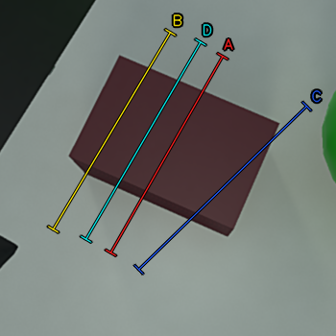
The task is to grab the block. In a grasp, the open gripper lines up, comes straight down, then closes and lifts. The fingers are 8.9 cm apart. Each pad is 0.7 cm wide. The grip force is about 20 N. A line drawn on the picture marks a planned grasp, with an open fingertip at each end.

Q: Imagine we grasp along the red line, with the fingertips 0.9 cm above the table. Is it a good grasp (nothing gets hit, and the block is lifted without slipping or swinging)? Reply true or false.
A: true
